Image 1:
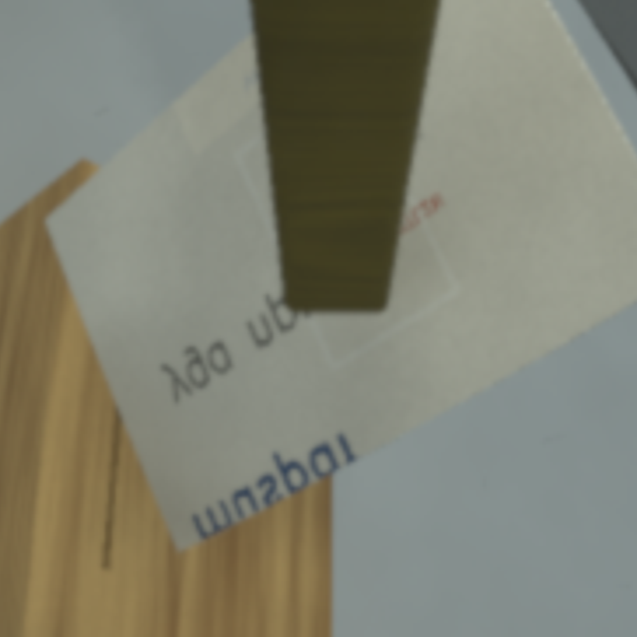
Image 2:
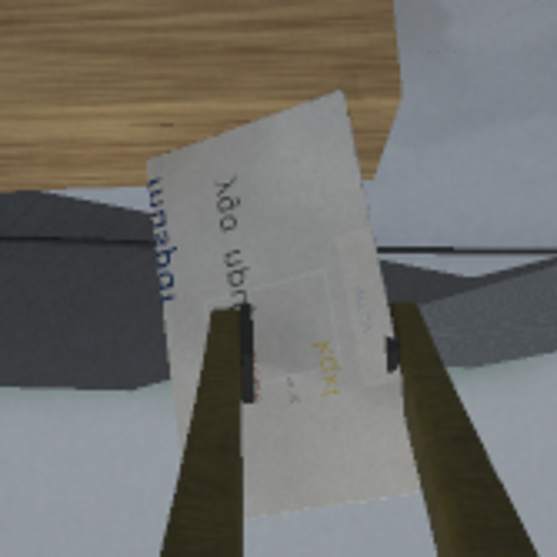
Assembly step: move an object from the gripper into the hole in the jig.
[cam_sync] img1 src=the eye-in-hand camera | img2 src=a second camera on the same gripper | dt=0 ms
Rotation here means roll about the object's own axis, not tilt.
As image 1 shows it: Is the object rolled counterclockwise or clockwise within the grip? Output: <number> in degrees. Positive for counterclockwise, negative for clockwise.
28
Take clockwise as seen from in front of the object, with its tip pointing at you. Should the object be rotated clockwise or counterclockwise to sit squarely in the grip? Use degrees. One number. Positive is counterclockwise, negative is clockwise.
28
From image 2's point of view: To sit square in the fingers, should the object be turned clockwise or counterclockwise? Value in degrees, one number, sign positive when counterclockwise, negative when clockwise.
-28
